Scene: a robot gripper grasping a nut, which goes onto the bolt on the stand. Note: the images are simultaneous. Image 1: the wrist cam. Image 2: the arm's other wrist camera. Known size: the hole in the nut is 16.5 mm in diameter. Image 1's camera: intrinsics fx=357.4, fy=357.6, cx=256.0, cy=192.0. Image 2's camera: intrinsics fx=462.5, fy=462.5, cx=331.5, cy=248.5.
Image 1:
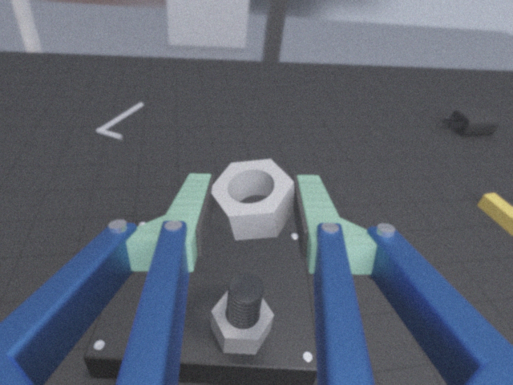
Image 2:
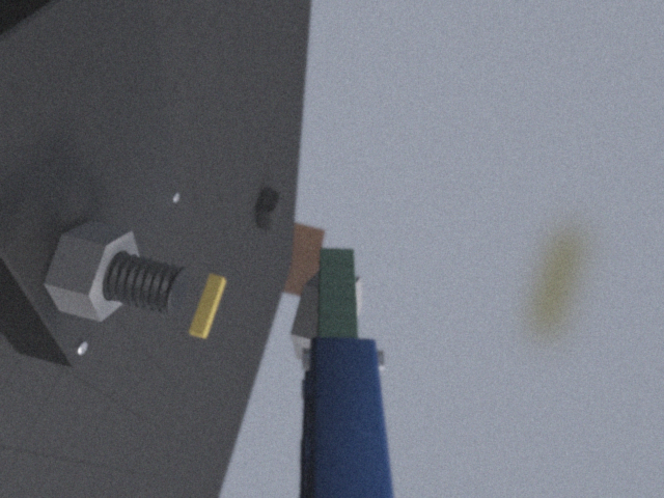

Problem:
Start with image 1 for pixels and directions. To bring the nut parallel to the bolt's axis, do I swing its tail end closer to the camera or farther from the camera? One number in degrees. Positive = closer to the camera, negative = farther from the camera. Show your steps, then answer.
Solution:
Leading end at (255, 210)
10 mm back along its center line: (252, 192)
If it were straight, that would be at (258, 190)
The difference has a component of 2.7 px closer to the camera
At about 1.76 px/mm, that's 2.7 / 1.76 = 1.5 mm
Its tail end leans asin(1.5 / 10) = 9° that way, so its leading end points farther from the camera
Answer: -9

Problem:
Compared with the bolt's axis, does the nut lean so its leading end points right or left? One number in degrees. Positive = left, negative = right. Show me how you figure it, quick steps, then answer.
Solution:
Leading end at (255, 210)
10 mm back along its center line: (252, 192)
If it were straight, that would be at (258, 190)
The difference has a component of 5.8 px left
At about 2.81 px/mm, that's 5.8 / 2.81 = 2.1 mm
Its tail end leans asin(2.1 / 10) = 12° that way, so its leading end points right
Answer: -12

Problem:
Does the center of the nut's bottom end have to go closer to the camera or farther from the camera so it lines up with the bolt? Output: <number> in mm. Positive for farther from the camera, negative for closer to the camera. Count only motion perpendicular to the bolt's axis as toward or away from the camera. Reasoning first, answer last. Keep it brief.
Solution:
Image 1: leading end at (255, 210), bolt at (246, 286)
Image 2: leading end at (308, 312), bolt at (179, 291)
Let g be the gap along the axis, d the offset away from image 1's camera, and s the offset to the right in image 1
s ≈ -0.3 mm
In image 1 it looks 27.6 mm out along the axis: 0.59 g + 0.81 d = 27.6
In image 2 it looks 39.3 mm out along the axis: 0.96 g + 0.17 d + 0.24 s = 39.3
Solving: g = 40.2 mm, d = 4.8 mm
Answer: -4.8

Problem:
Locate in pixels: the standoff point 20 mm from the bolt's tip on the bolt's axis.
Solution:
(250, 256)

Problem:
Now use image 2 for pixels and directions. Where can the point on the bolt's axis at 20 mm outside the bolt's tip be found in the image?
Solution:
(241, 308)

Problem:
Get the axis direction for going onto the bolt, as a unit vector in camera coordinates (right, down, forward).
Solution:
[-0.97, -0.25, 0.01]

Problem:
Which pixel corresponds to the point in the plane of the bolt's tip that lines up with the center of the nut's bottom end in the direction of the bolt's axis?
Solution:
(185, 280)

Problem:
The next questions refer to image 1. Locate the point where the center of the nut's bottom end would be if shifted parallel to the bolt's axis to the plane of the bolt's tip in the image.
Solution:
(246, 278)
